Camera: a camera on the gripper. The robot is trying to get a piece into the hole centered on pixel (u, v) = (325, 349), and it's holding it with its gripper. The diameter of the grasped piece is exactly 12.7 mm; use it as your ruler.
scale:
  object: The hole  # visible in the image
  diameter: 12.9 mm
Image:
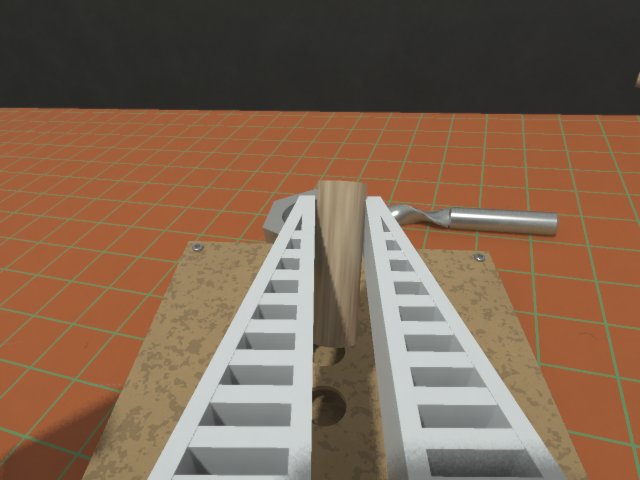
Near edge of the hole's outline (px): (324, 366)
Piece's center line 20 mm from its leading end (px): (337, 264)
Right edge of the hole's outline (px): (345, 350)
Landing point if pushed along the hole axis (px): (329, 391)
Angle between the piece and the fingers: 125 deg
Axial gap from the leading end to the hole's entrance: 23.0 mm

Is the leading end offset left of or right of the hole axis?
Right
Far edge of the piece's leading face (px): (332, 333)
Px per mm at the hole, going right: 3.1

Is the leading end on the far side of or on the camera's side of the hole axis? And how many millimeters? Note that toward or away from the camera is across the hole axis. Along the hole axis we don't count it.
15.2 mm to the camera's side

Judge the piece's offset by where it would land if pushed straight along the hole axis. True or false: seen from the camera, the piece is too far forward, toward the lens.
True
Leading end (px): (332, 340)
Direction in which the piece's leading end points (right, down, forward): [-0.06, 1.00, 0.07]
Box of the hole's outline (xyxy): [305, 334, 345, 366]

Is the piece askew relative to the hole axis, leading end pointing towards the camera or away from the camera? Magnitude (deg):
33 deg towards
